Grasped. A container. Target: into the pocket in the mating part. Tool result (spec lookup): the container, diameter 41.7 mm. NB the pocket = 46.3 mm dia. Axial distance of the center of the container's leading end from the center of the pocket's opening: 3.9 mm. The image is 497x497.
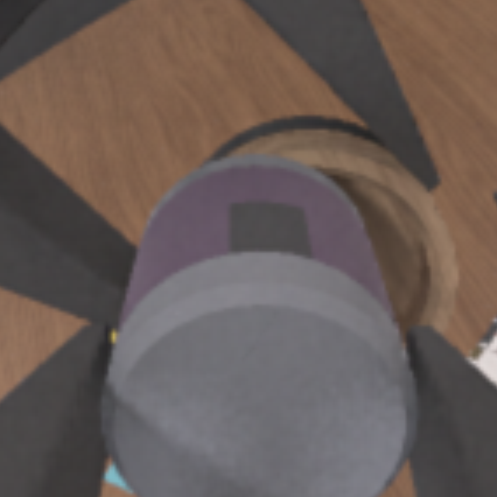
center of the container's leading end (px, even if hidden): [254, 259]
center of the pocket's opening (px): [312, 290]
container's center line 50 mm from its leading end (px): [259, 417]
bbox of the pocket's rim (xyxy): [192, 178, 431, 390]
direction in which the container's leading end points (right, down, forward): [-0.04, -0.53, 0.85]
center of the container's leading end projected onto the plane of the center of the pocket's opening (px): [254, 250]
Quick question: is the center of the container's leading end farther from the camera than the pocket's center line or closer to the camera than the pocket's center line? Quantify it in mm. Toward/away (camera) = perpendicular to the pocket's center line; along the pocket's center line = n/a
closer, 9.0 mm
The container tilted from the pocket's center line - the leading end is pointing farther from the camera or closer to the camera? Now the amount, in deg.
farther, 1 degree
